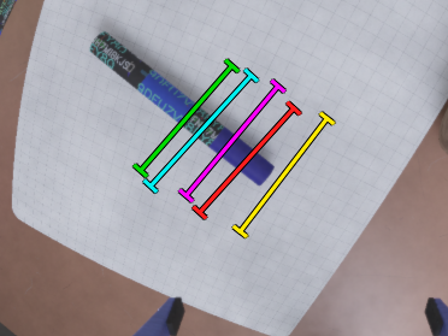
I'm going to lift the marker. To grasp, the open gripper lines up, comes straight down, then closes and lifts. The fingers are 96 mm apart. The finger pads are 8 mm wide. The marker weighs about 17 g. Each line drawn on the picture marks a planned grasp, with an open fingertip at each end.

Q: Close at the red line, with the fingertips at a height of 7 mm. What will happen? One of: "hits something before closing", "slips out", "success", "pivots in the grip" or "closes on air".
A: success
